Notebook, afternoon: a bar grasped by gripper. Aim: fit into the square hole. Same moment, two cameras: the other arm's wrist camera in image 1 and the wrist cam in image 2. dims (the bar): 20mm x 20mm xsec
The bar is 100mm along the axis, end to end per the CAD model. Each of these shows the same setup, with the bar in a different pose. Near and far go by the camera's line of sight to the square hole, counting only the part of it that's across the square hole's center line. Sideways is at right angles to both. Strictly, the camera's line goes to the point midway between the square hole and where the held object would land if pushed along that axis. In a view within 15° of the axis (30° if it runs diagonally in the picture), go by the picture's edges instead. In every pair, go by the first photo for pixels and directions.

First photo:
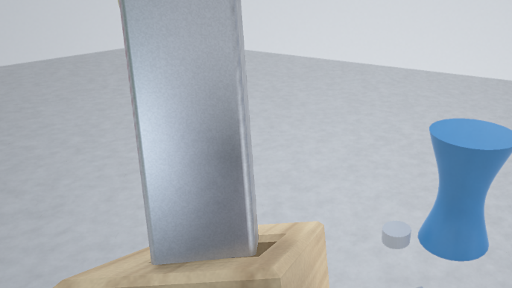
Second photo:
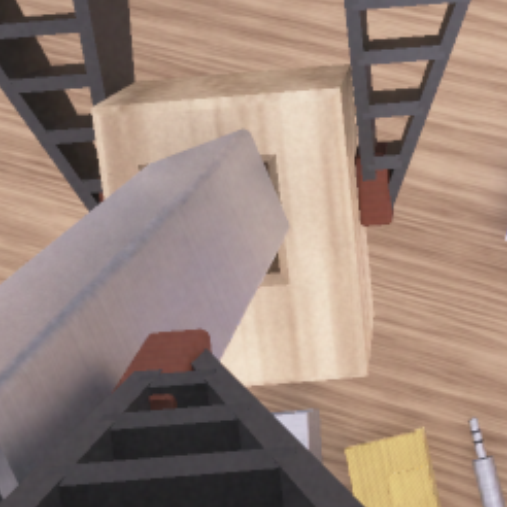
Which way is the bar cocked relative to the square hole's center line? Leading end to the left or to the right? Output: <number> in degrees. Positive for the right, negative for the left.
-2
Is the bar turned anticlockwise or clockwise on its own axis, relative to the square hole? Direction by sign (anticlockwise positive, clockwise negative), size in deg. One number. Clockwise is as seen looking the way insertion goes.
16
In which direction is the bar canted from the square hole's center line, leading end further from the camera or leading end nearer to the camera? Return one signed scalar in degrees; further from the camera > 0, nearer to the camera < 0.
1
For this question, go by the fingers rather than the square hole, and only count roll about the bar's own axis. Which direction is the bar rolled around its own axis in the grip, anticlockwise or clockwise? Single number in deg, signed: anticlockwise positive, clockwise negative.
16
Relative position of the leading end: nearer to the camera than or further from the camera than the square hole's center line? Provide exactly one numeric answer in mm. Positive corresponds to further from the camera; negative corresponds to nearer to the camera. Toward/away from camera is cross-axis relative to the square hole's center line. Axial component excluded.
-3.9
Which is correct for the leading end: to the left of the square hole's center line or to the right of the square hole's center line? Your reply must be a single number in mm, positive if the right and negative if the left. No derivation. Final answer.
-3.1

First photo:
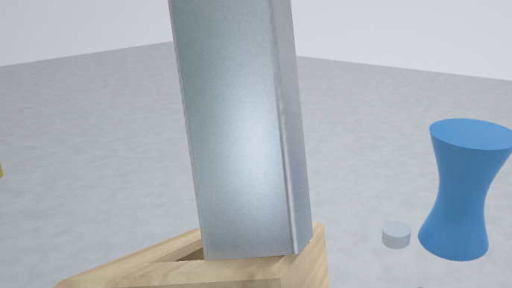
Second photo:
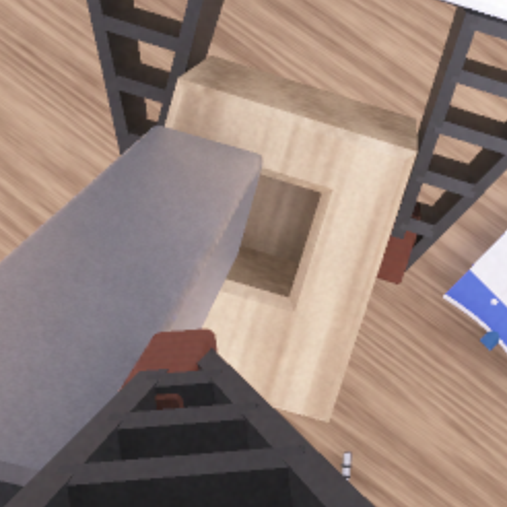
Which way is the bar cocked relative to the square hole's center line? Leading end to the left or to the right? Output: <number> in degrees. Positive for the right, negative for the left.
0
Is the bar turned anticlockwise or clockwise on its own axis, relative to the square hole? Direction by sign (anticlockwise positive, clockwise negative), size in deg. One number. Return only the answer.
1
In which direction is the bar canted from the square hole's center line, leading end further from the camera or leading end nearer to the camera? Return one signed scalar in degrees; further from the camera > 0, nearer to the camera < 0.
-1
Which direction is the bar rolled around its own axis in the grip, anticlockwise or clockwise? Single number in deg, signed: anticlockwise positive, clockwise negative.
-21
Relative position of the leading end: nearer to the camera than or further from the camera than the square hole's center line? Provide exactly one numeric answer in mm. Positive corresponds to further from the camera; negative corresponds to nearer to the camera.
-7.8
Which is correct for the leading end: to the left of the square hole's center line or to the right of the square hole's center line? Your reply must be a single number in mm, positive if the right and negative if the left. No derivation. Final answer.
8.5

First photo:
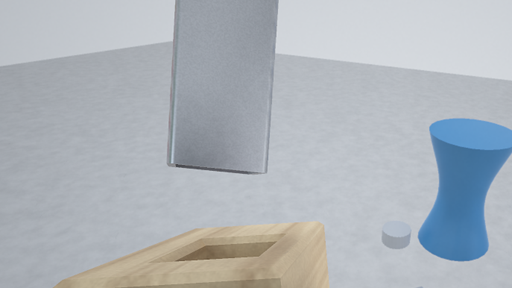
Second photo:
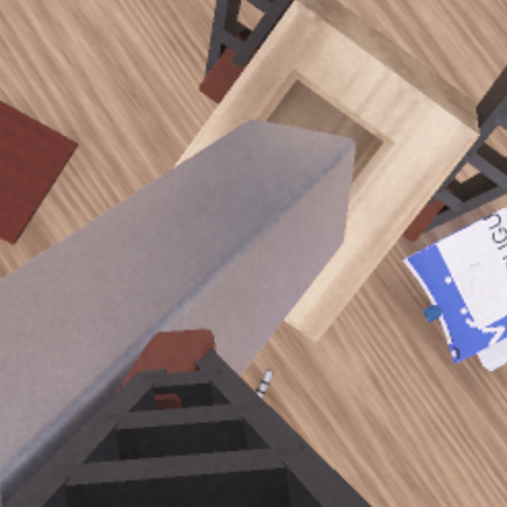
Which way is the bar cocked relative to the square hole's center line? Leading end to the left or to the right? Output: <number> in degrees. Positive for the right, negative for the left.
-10
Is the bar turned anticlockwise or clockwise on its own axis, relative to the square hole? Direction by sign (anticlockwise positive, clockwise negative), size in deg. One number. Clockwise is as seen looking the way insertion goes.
29
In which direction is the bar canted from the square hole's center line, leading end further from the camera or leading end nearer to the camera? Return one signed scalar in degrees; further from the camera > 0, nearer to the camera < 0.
-3
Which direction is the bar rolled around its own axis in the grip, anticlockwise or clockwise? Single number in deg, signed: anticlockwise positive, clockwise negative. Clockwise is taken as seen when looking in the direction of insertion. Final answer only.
-13
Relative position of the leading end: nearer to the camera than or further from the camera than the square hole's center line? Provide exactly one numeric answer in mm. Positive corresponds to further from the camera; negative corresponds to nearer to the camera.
0.0
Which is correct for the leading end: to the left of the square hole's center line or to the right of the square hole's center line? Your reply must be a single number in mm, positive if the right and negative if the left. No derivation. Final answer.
0.0
